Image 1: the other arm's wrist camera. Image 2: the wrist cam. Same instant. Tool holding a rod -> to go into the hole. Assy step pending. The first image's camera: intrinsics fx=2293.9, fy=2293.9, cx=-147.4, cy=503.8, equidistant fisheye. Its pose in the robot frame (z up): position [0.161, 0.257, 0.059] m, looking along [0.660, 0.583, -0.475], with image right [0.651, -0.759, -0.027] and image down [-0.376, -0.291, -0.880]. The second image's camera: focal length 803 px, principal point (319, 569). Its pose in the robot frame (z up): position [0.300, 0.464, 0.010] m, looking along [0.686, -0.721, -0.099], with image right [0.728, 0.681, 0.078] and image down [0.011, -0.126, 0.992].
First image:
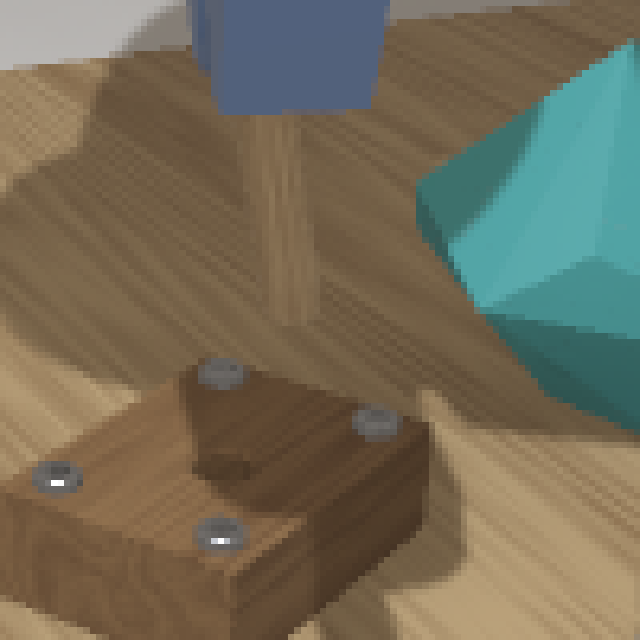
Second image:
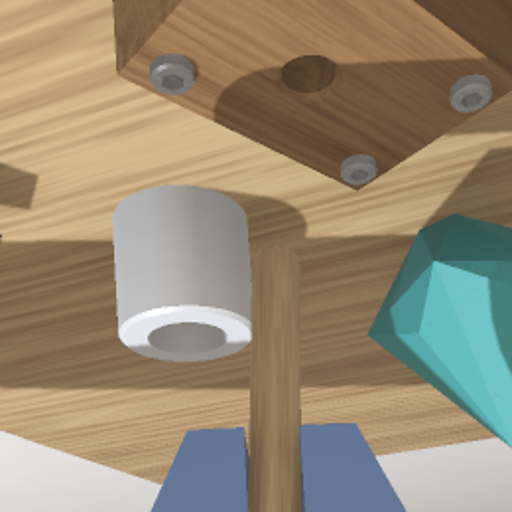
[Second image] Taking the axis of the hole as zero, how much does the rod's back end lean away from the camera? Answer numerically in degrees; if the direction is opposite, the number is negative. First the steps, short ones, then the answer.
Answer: If it were straight, the rod would be seen about 62° from end-on
It's seen about 52° from end-on
Its back end leans 62 - 52 = 10° nearer to the camera, so its tip points further from the camera
Answer: -10
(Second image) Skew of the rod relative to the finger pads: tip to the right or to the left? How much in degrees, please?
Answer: 3° right
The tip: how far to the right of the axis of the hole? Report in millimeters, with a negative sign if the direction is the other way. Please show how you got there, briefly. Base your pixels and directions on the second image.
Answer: Tip at (276, 248), hole at (309, 79)
Gap along the axis ≈ 21.8 mm
Pushed straight in, it lands at (265, 111)
Its miss has a component of 45.8 px to the left
Scale that way ≈ 6.72 px/mm
Offset = 45.8 / 6.72 = 6.8 mm
Answer: -6.8
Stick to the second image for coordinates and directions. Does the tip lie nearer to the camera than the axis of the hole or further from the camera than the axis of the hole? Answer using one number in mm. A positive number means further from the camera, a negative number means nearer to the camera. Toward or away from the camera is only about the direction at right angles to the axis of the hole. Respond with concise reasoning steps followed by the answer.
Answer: The second image: tip at (276, 248), hole at (309, 79)
The first image: tip at (294, 323), hole at (223, 464)
Let g be the gap along the axis, d the offset away from the second image's camera, and s the offset to the right in the second image
s ≈ -6.8 mm
In the second image it looks 21.0 mm out along the axis: 0.8 g + 0.6 d + 0.02 s = 21.0
In the first image it looks 7.5 mm across the axis (right is positive): 0.97 d - 0.22 s = 7.5
Solving: g = 21.8 mm, d = 6.2 mm
Answer: +6.2
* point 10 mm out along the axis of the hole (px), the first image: (227, 391)
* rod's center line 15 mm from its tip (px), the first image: (278, 210)
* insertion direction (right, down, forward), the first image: [0.03, 0.88, 0.47]
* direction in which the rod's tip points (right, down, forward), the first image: [0.21, 0.82, 0.53]
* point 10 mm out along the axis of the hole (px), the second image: (314, 144)
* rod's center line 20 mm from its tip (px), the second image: (275, 367)
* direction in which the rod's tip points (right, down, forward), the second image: [-0.01, -0.96, 0.28]
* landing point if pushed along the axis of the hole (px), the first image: (283, 487)
